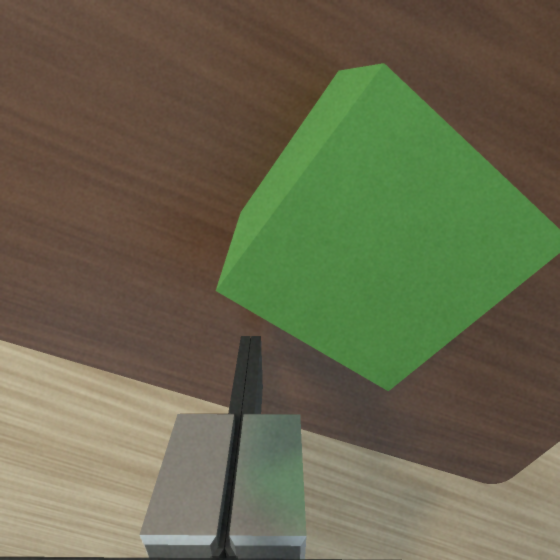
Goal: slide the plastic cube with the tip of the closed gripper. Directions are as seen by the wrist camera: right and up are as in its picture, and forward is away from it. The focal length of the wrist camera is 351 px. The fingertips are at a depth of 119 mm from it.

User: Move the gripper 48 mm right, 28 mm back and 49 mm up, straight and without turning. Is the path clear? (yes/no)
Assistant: no

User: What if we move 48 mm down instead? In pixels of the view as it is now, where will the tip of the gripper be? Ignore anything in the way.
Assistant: (252, 503)

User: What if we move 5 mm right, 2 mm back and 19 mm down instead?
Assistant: (267, 419)

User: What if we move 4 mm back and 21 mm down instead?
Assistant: (251, 427)
